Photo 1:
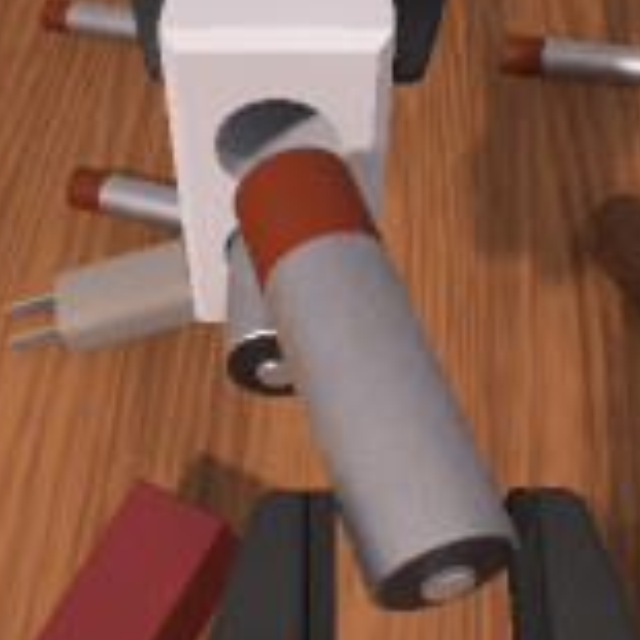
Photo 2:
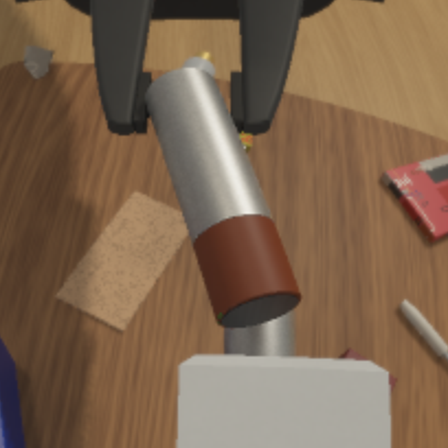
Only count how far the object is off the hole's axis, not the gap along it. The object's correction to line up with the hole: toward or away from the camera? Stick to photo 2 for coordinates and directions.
Away

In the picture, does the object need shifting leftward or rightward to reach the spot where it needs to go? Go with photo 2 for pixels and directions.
It needs shifting rightward.

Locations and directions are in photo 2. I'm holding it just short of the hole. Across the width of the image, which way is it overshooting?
To the left.

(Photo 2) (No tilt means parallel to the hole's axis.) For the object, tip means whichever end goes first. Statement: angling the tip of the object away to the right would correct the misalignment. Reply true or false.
false

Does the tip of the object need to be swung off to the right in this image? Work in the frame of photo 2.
No.

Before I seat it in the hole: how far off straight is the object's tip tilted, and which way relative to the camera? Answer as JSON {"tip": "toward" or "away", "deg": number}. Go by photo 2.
{"tip": "away", "deg": 2}

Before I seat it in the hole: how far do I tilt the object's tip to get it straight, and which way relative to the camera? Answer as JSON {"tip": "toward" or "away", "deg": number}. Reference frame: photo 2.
{"tip": "toward", "deg": 2}
